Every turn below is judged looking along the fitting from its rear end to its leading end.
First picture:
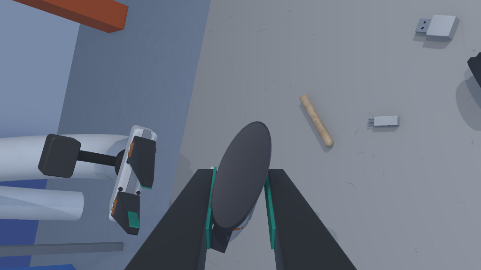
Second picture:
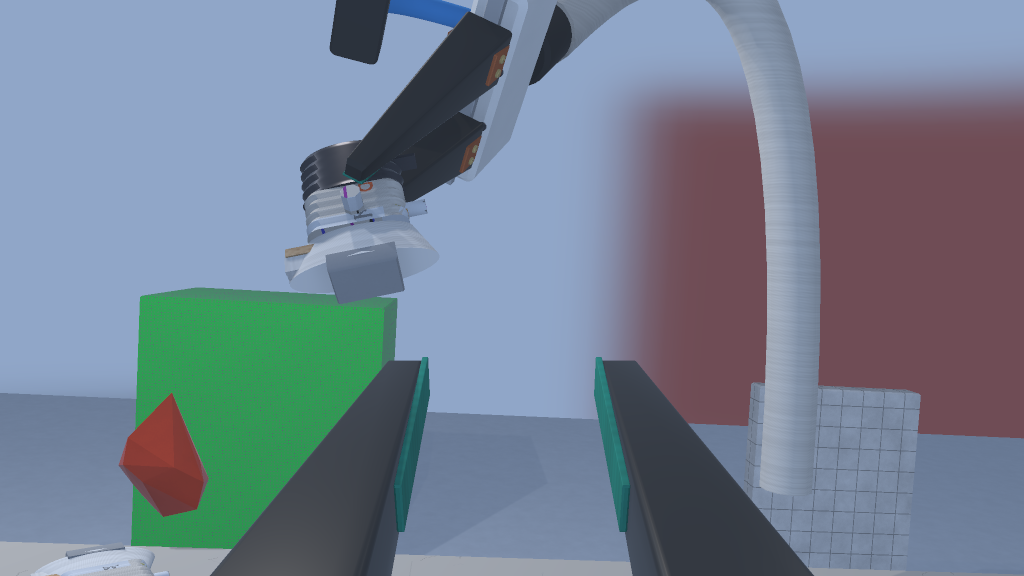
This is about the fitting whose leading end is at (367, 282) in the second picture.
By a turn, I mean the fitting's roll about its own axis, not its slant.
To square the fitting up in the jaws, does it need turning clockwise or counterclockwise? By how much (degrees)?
20 deg counterclockwise
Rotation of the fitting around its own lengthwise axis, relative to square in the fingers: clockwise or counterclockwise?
clockwise
